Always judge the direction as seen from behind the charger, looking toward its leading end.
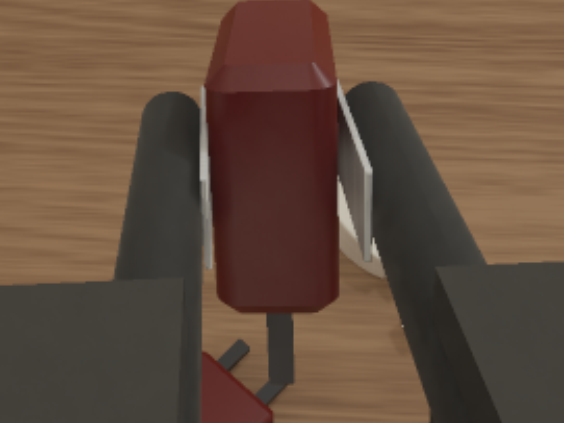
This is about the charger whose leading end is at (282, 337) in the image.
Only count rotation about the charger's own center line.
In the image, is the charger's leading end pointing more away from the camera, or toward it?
away

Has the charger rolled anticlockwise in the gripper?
no
